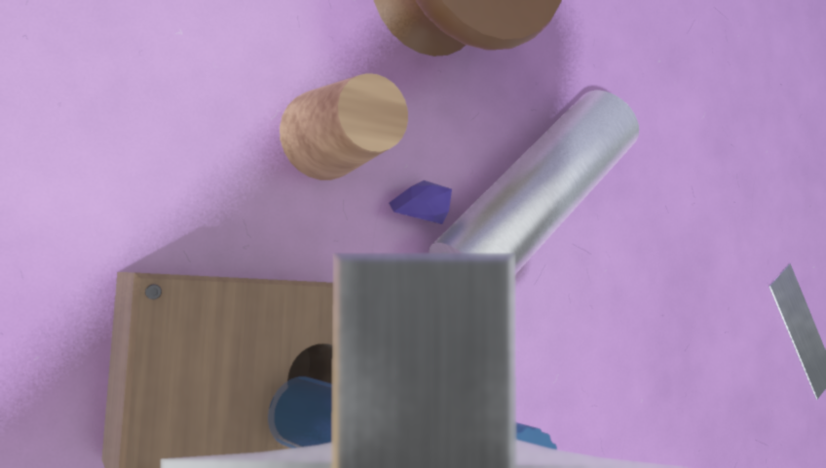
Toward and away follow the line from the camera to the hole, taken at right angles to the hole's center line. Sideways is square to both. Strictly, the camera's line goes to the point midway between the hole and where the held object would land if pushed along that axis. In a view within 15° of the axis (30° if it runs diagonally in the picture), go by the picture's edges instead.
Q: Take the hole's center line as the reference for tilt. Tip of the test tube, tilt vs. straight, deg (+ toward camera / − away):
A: 12.8°
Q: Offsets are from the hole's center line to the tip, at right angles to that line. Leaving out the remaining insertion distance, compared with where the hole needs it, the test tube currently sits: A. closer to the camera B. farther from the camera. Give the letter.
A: A
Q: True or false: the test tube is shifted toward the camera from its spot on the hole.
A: True
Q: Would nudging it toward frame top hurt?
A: No
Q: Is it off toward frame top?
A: No
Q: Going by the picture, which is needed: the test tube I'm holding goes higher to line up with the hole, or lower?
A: higher
